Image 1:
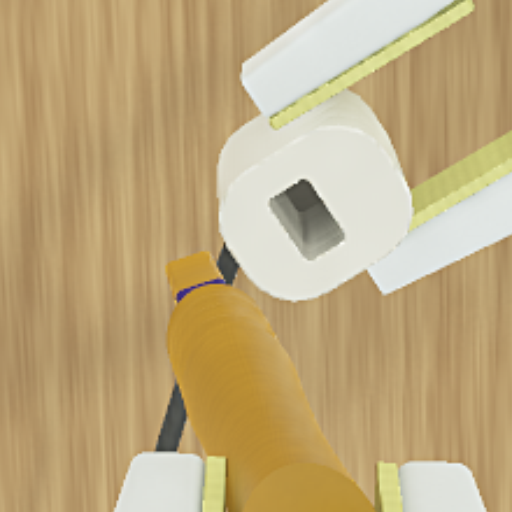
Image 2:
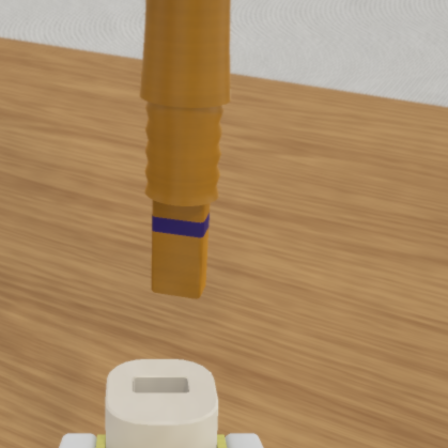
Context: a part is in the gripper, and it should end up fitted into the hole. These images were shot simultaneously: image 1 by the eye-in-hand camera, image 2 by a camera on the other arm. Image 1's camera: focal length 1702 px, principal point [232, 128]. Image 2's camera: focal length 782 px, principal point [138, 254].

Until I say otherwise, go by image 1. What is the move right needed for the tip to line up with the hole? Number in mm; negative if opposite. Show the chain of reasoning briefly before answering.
Tip at [197, 292], hole at [307, 220]
Gap along the axis ≈ 12.3 mm
Pushed straight in, it lands at [197, 256]
Its miss has a component of 111.5 px left
Scale that way ≈ 8.21 px/mm
Offset = 111.5 / 8.21 = 13.6 mm
Answer: 13.6

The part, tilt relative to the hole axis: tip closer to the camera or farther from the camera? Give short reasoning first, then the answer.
If it were straight, the part would be seen about 21° from end-on
It's seen about 17° from end-on
Its rear end leans 21 - 17 = 4° closer to the camera, so its tip points farther from the camera
Answer: farther

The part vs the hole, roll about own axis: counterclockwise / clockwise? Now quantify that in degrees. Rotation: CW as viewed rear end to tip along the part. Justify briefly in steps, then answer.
Across its tip, its midline runs from [175, 299] to [219, 285]
Matched to the hole, that would run from [178, 305] to [216, 279]
So it's rolled about 17° clockwise
Answer: clockwise, 17°

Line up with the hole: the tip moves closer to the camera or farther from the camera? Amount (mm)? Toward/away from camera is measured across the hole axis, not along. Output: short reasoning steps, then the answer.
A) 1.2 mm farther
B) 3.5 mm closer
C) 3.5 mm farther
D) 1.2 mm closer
Image 1: tip at [197, 292], hole at [307, 220]
Image 2: tip at [178, 288], hole at [160, 384]
Let g be the gap along the axis, d the offset away from image 1's camera, and s the offset to the right in image 1
s ≈ -13.6 mm
In image 1 it looks 5.9 mm out along the axis: 0.32 g + 0.94 d + 0.1 s = 5.9
In image 2 it looks 17.3 mm out along the axis: 0.88 g + 0.21 d - 0.42 s = 17.3
Solving: g = 12.3 mm, d = 3.5 mm
Answer: B

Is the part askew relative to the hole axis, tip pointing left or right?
left

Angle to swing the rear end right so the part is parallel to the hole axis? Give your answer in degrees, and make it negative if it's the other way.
-8
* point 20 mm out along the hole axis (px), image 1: [317, 279]
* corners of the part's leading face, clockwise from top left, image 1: [164, 264], [208, 250], [230, 320], [186, 334]
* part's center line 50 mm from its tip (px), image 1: [267, 450]
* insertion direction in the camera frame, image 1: [-0.01, -0.27, 0.96]
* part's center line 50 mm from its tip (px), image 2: [187, 7]
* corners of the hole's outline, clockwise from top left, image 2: [133, 376], [187, 376], [189, 392], [133, 392]
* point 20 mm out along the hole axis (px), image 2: [161, 275]
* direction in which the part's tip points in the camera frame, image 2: [0.00, 0.89, 0.46]
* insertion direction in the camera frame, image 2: [0.00, 0.95, 0.32]
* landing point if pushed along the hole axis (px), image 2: [177, 349]

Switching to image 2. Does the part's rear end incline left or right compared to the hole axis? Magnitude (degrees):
right, 1°
